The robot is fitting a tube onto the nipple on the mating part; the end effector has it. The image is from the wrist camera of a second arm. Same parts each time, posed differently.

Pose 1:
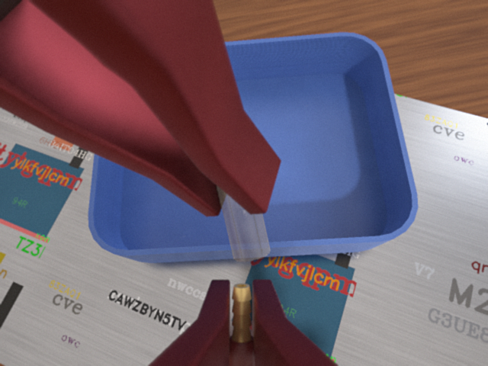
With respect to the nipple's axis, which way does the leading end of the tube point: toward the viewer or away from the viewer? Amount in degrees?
6 degrees away
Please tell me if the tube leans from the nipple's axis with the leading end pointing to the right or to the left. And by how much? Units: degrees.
12 degrees right

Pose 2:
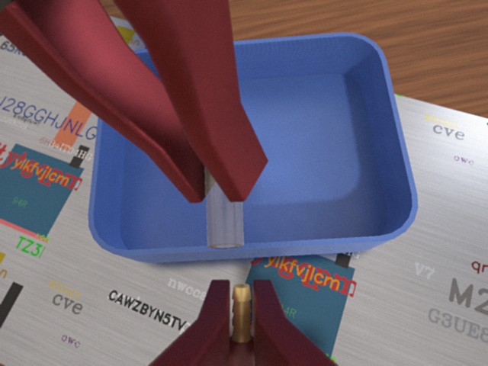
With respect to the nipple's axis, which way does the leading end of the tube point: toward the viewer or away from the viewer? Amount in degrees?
3 degrees toward
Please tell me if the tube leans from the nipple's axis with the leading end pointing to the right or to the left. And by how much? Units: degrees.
2 degrees right

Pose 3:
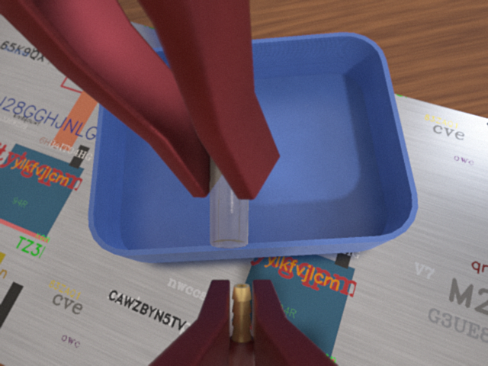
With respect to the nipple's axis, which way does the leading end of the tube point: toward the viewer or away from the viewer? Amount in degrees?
4 degrees away
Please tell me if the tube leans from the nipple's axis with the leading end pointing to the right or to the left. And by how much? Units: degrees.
1 degree left

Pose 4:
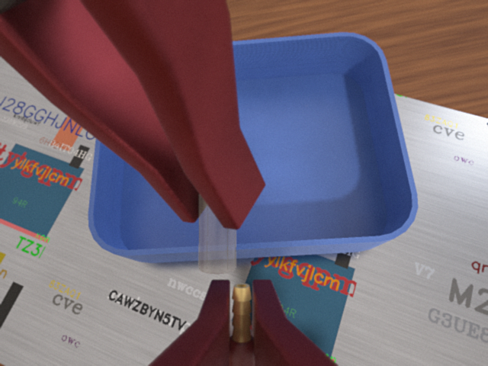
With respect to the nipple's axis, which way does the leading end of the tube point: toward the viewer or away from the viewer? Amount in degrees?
1 degree away
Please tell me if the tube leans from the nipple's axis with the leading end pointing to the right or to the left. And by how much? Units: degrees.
1 degree left

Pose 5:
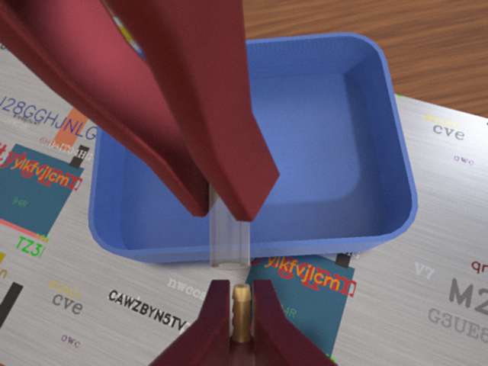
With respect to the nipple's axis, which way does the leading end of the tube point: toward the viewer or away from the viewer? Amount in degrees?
0 degrees
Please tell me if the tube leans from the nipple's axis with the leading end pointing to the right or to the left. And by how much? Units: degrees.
0 degrees

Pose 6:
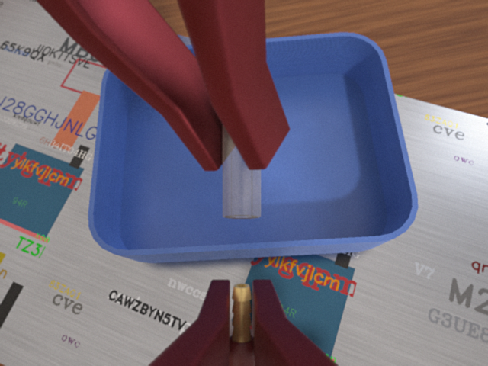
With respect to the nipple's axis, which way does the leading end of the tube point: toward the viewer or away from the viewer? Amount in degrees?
0 degrees
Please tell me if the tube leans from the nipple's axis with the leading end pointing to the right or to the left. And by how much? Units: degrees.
0 degrees
